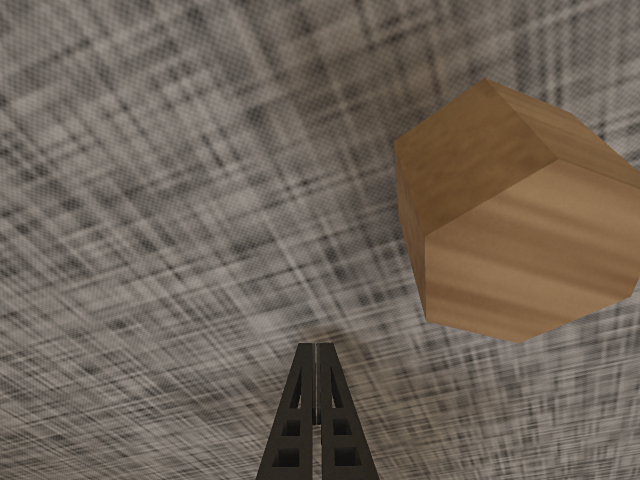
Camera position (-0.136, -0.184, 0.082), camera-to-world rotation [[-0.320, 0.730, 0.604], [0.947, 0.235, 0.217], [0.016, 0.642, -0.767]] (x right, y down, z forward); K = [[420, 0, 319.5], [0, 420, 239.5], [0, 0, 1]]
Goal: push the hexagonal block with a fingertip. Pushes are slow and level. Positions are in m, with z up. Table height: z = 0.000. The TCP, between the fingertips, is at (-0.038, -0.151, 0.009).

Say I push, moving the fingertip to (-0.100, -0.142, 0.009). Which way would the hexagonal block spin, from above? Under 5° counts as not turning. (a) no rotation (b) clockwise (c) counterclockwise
b

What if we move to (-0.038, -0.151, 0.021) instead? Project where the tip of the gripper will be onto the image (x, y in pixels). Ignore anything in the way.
(316, 388)

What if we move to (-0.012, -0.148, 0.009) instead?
(300, 398)

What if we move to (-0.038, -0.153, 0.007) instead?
(309, 346)

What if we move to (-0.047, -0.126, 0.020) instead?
(414, 382)
